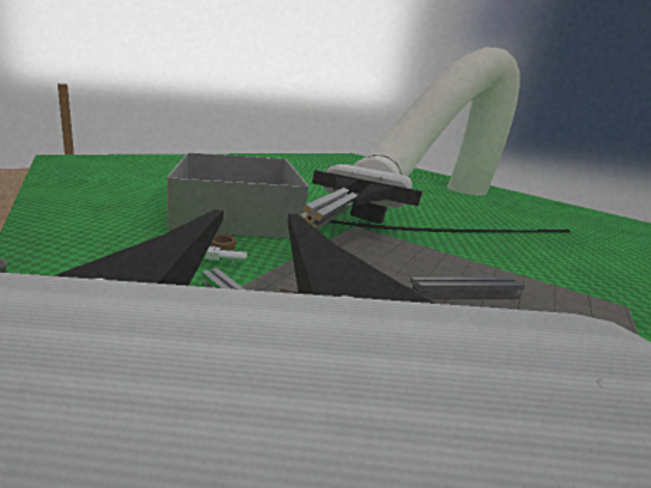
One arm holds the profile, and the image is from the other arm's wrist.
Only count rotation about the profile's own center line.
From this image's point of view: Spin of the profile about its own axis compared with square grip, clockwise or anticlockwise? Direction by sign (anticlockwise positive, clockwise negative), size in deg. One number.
-18.1
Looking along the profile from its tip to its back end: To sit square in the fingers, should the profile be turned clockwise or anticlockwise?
Anticlockwise
